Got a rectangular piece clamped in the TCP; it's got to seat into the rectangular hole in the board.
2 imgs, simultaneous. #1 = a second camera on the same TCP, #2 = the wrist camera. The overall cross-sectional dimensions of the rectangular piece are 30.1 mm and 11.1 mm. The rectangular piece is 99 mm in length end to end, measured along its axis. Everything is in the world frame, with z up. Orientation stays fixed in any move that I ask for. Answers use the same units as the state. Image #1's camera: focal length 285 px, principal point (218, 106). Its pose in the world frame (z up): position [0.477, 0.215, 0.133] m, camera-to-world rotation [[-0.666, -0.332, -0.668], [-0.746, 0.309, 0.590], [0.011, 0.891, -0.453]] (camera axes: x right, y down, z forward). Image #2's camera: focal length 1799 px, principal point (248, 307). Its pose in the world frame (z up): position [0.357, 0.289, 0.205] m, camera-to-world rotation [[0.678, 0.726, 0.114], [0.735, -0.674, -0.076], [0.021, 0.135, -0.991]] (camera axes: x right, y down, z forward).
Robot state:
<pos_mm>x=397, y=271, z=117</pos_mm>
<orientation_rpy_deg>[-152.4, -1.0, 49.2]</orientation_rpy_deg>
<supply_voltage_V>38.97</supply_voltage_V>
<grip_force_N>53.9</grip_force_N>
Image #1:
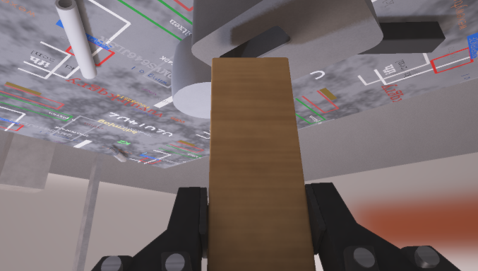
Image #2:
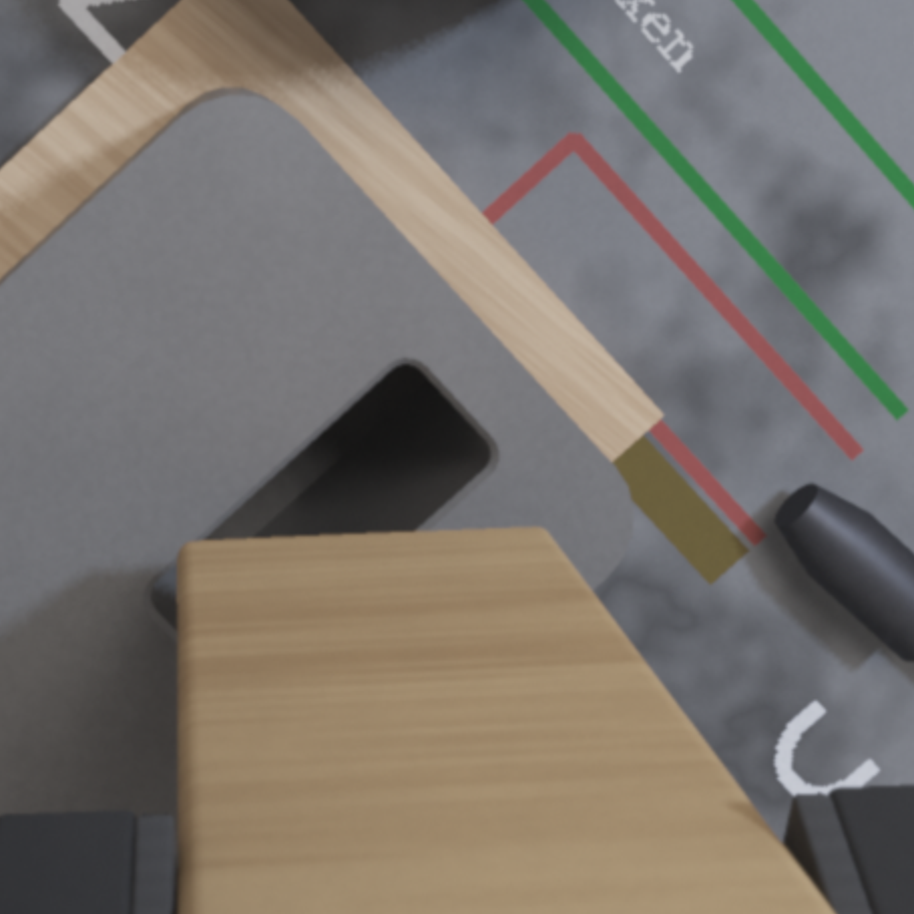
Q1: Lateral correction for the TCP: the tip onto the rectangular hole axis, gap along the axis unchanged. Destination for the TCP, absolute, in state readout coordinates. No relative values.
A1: x=393, y=271, z=117
